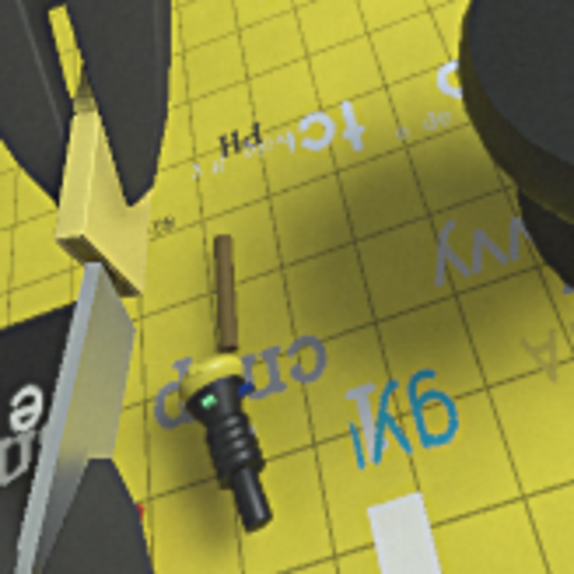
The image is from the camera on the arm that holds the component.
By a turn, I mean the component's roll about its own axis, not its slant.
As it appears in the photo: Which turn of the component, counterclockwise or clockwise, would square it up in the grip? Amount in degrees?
4° clockwise

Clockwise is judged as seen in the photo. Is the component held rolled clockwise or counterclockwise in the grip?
Counterclockwise
